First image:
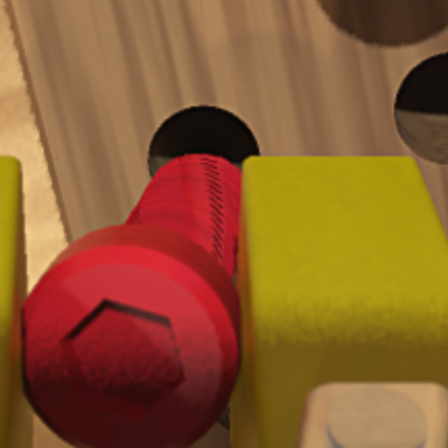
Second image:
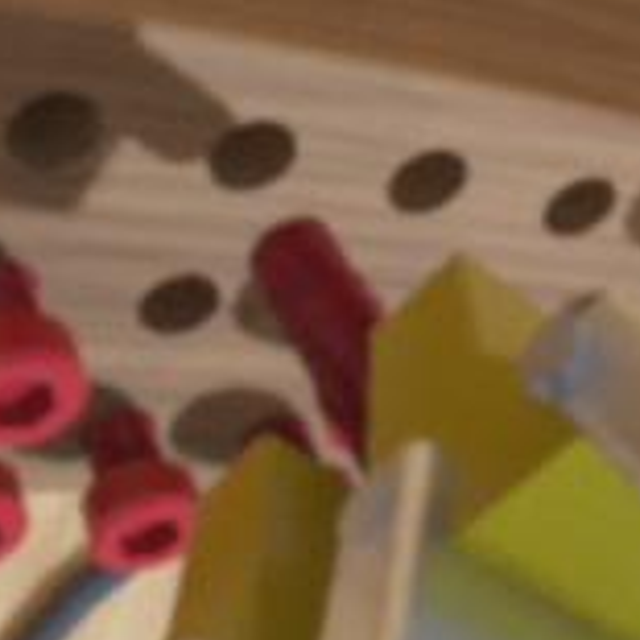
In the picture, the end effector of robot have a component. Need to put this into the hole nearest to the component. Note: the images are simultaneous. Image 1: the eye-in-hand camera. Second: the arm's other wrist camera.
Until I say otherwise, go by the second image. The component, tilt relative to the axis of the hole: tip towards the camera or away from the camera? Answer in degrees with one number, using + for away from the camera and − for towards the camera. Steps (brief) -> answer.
Tip at [289, 248]
10 mm back along its center line: [335, 327]
If it were straight, that would be at [324, 332]
The difference has a component of 0.3 px towards the camera
At about 7.77 px/mm, that's 0.3 / 7.77 = 0.0 mm
Its back end leans asin(0.0 / 10) = 0° that way
=> 0
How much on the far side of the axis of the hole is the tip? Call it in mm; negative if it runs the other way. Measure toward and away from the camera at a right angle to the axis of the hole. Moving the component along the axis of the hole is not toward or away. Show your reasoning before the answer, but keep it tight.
The second image: tip at [289, 248], hole at [252, 156]
The first image: tip at [200, 207], hole at [204, 161]
Let g be the gap along the axis, d the offset away from the second image's camera, and s the offset to the right in the second image
s ≈ -0.2 mm
In the second image it looks 8.4 mm out along the axis: 0.69 g + 0.72 d = 8.4
In the first image it looks 3.2 mm out along the axis: 0.28 g - 0.84 d - 0.47 s = 3.2
Solving: g = 11.9 mm, d = 0.3 mm
=> 0.3
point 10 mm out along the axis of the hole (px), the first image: [198, 199]
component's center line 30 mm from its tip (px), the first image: [134, 337]
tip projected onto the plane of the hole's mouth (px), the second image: [251, 158]
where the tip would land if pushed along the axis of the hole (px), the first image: [207, 160]
